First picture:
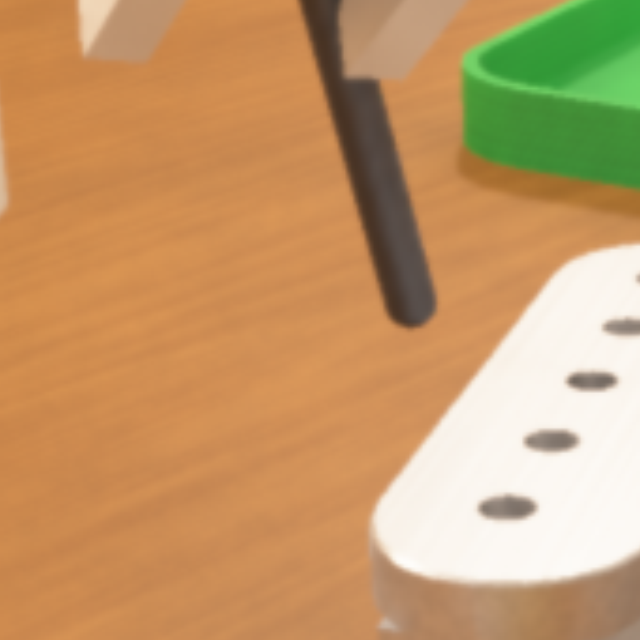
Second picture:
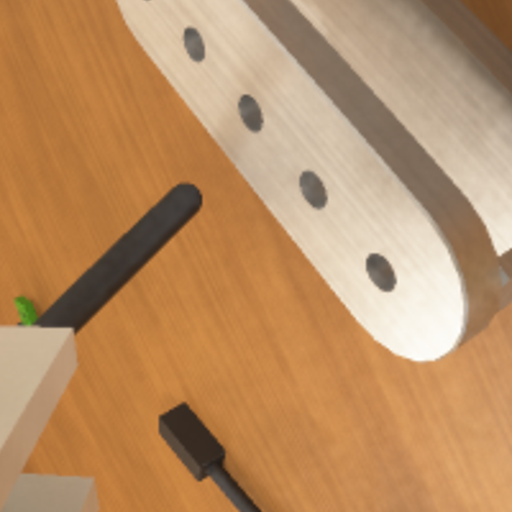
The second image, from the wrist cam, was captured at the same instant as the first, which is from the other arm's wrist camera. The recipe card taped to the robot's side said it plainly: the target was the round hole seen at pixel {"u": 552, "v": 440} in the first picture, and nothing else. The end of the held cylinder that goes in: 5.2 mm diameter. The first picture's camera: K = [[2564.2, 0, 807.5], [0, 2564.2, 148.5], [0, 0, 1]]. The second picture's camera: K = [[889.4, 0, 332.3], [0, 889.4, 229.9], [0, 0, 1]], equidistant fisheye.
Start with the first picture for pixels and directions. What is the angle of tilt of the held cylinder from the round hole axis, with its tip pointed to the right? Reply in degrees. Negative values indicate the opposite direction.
11
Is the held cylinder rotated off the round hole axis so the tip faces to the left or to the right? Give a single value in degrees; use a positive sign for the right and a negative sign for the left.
11
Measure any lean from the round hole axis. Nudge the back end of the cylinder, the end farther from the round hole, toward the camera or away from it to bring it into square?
Away from it
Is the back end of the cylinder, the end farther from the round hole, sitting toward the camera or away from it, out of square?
Toward the camera
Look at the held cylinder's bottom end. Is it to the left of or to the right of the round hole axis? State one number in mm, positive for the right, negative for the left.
-12.7
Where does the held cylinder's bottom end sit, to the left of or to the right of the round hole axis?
Left
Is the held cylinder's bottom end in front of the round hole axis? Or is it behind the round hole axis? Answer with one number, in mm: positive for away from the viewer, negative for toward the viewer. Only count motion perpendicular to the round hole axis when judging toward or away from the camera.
21.2
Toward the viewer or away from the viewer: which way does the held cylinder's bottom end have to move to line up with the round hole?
Toward
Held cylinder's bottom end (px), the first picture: [416, 322]
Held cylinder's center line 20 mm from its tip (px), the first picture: [370, 154]
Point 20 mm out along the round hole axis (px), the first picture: [552, 235]
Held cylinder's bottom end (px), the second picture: [196, 189]
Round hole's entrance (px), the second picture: [313, 189]
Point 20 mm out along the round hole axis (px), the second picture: [185, 251]
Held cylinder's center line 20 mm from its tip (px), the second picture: [105, 277]
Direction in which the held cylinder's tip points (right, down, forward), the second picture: [0.57, -0.64, 0.52]
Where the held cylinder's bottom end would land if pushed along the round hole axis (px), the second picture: [213, 181]
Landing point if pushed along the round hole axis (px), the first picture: [417, 353]
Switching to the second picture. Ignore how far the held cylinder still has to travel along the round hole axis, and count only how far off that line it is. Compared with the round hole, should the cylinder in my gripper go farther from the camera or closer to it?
It should go closer to the camera.
